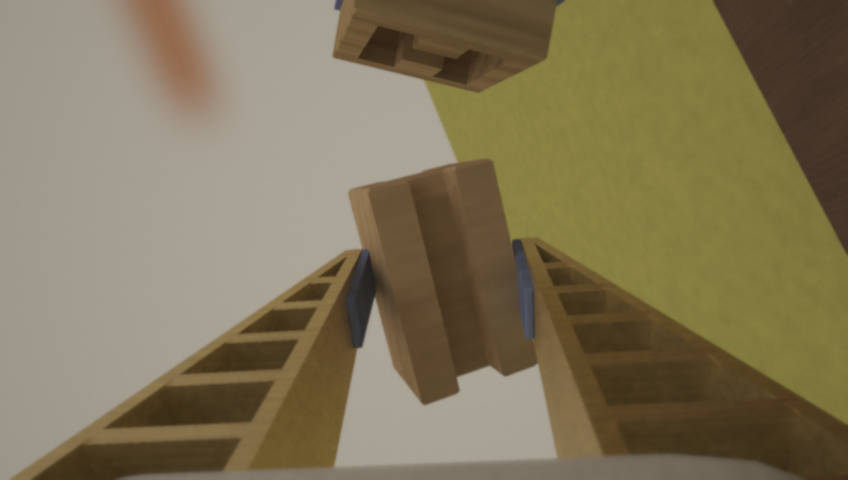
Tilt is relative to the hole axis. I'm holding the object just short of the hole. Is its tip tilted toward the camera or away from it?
Toward the camera.
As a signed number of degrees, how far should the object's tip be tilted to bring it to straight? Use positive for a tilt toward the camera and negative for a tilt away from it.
-6°
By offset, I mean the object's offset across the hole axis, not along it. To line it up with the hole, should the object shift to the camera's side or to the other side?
the camera's side
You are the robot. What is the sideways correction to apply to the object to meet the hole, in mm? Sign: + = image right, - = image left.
-1.4 mm
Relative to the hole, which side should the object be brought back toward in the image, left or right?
Left
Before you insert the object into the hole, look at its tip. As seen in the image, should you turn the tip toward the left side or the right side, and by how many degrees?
The right side, 24 degrees
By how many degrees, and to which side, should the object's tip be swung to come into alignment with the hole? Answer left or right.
24 degrees, right
